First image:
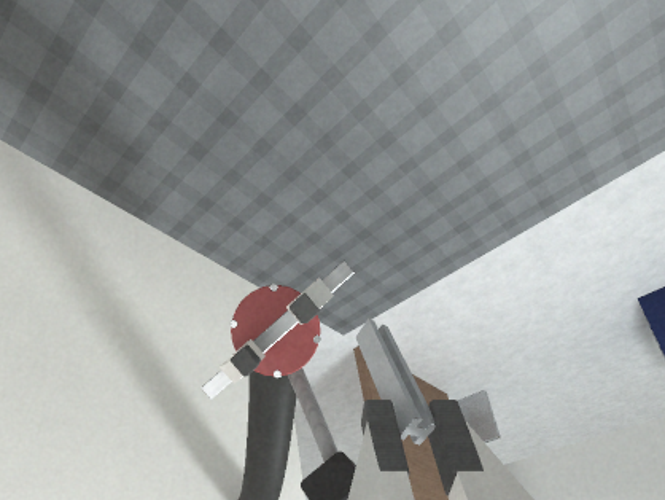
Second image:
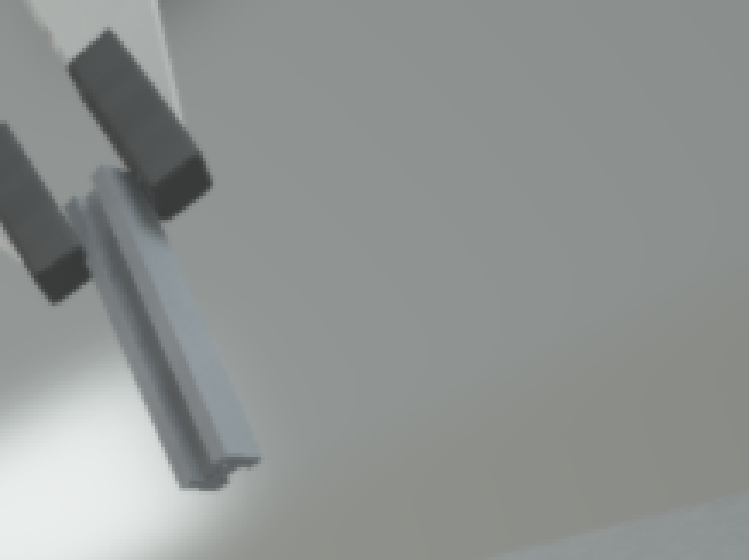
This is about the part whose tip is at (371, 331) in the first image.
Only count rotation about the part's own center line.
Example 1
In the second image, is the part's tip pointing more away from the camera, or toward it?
Toward
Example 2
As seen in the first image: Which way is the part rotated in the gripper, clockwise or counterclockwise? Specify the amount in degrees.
Clockwise, 27.2°
